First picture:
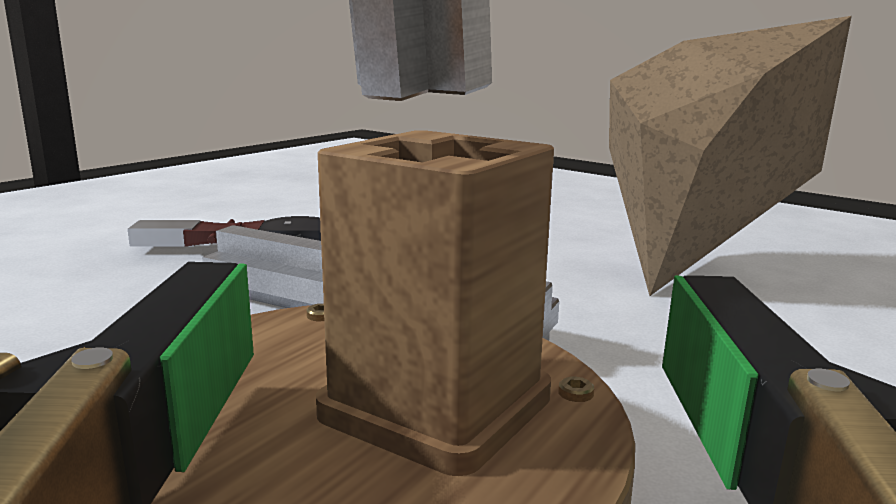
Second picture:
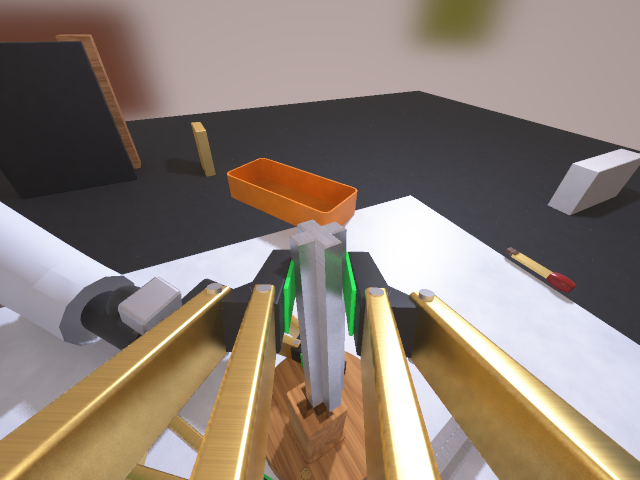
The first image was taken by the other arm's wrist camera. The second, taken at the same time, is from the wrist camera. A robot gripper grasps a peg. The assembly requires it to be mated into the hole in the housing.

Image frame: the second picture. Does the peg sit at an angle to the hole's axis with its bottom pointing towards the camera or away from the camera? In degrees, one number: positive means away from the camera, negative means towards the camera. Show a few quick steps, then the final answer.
Bottom at (325, 393)
50 mm back along its center line: (323, 338)
If it were straight, that would be at (328, 347)
The difference has a component of 9.2 px away from the camera
At about 1.79 px/mm, that's 9.2 / 1.79 = 5.1 mm
Its upper end leans asin(5.1 / 50) = 6° that way, so its bottom points towards the camera
Final answer: -6
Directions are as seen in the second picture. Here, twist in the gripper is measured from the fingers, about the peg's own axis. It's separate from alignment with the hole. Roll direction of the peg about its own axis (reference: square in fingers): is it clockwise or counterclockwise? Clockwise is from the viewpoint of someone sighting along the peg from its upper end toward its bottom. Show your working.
Across its bottom, its midline runs from (310, 402) to (339, 385)
Square in the fingers, that would run from (308, 393) to (342, 393)
So it's rolled about 32° counterclockwise
Final answer: Counterclockwise
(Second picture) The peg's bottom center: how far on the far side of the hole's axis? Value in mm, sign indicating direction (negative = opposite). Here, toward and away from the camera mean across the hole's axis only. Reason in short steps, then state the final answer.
The second picture: bottom at (325, 393), hole at (316, 400)
The first picture: bottom at (423, 87), hole at (439, 147)
Let g be the gap along the axis, d the offset away from the second picture's camera, and s the offset to the right in the second picture
s ≈ 5.2 mm
In the second picture it looks 4.1 mm out along the axis: 0.38 g + 0.92 d - 0.03 s = 4.1
In the first picture it looks 9.7 mm out along the axis: 0.99 g - 0.06 d + 0.16 s = 9.7
Solving: g = 9.0 mm, d = 0.9 mm
Final answer: 0.9
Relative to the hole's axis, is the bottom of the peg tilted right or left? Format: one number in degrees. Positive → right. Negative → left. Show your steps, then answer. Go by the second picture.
Bottom at (325, 393)
50 mm back along its center line: (323, 338)
If it were straight, that would be at (328, 347)
The difference has a component of 6.2 px left
At about 2.0 px/mm, that's 6.2 / 2.0 = 3.1 mm
Its upper end leans asin(3.1 / 50) = 4° that way, so its bottom points right
Final answer: 4
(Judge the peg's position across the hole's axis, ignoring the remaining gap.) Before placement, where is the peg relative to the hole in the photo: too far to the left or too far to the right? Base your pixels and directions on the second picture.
It's too far to the right.
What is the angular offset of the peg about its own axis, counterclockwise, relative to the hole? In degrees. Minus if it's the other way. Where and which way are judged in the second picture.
-1
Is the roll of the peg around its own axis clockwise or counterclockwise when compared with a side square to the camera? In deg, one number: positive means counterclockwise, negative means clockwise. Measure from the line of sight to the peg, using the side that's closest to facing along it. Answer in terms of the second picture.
29
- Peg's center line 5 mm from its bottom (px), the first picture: (421, 56)
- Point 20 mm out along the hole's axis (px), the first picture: (440, 16)
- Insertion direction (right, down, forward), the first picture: [-0.02, 0.95, 0.31]
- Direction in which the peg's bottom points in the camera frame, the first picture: [0.06, 0.92, 0.40]
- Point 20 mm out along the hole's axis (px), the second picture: (317, 385)
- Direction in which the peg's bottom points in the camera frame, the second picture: [0.04, 0.84, 0.54]
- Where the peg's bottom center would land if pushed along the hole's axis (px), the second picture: (324, 400)
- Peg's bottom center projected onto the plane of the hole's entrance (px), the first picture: (423, 142)
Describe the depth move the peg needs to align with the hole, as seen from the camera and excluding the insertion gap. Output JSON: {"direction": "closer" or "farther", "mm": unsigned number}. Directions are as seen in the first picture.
{"direction": "closer", "mm": 4.6}
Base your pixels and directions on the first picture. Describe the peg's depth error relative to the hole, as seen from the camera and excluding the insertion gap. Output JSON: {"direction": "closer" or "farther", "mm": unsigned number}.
{"direction": "farther", "mm": 4.6}
